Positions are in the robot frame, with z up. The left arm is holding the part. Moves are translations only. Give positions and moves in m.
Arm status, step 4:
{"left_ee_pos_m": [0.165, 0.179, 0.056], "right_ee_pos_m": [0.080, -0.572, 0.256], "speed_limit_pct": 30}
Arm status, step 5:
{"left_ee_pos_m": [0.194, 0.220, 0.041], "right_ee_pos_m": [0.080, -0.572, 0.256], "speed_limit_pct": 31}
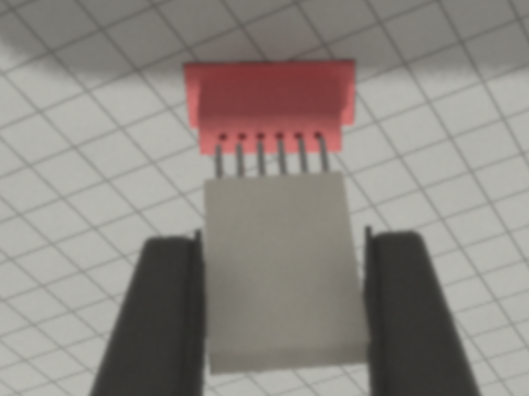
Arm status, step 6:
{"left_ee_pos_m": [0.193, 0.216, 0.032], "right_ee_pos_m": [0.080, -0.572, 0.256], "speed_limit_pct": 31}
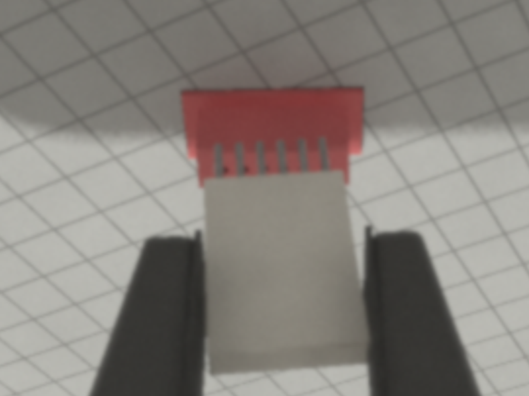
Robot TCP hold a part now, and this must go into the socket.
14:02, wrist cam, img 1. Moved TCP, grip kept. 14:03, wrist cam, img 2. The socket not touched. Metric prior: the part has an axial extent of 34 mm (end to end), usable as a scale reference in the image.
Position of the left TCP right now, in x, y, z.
[0.193, 0.216, 0.032]
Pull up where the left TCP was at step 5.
[0.194, 0.220, 0.041]
